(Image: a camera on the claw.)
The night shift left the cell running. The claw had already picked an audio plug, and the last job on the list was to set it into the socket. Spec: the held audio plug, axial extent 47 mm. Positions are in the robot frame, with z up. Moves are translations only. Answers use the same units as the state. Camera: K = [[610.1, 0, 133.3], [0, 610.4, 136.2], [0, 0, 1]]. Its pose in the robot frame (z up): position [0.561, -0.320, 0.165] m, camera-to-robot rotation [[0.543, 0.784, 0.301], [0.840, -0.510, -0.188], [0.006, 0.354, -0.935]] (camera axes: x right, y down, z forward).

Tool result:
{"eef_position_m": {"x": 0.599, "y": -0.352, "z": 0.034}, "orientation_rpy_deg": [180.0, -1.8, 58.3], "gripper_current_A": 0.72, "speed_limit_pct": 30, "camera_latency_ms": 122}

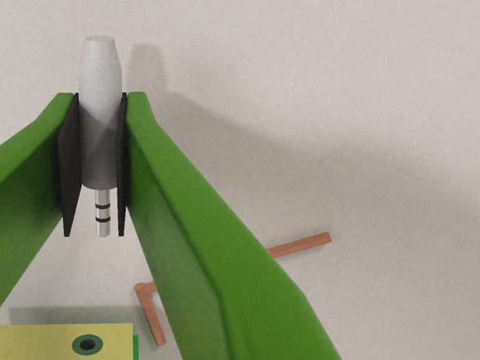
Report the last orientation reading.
[180.0, -1.8, 58.3]
